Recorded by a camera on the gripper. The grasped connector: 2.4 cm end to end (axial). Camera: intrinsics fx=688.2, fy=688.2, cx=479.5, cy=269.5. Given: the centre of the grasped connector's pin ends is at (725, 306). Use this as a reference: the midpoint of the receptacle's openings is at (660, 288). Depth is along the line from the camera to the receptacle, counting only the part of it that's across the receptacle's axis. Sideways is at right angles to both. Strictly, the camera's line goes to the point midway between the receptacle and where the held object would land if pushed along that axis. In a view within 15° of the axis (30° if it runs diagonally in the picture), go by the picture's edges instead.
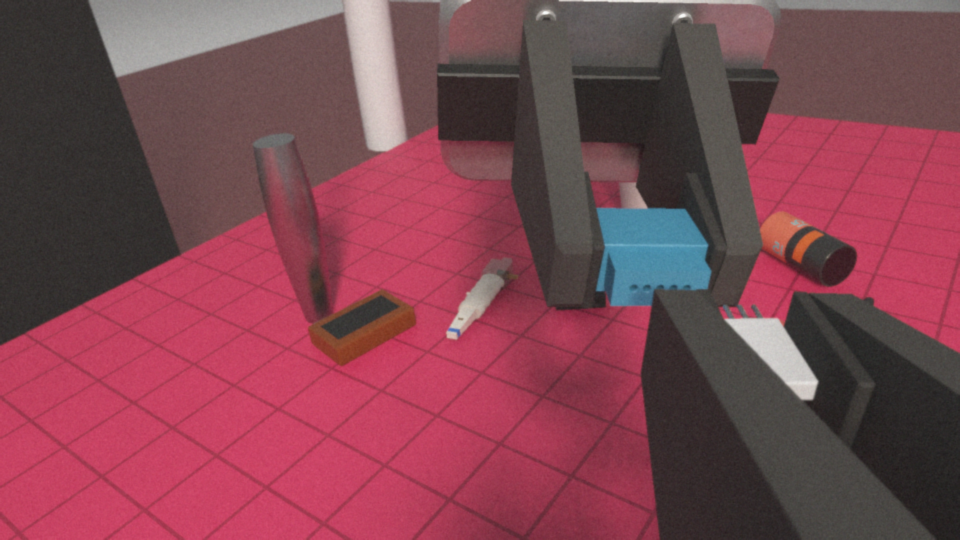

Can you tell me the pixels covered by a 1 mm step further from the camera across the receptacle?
4.3
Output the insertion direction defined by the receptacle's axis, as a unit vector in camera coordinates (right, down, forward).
[-0.03, -0.51, 0.86]
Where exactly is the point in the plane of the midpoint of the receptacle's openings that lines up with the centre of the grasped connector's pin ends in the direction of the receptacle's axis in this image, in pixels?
(716, 291)
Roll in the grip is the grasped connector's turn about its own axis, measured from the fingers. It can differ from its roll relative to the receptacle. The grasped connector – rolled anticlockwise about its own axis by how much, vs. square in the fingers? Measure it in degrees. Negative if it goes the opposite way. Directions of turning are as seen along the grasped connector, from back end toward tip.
2.5
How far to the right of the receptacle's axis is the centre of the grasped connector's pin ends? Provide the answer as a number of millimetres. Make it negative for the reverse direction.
8.9
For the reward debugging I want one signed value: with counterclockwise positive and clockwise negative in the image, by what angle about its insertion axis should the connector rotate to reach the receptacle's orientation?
-3.0°
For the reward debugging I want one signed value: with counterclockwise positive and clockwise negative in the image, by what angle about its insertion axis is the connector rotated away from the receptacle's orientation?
3.0°
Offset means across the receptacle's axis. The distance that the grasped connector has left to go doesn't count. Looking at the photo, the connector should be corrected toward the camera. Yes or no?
Yes
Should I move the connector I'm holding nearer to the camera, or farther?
I should move it nearer.
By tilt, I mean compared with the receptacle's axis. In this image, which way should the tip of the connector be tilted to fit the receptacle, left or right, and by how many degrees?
Left, 1.8 degrees
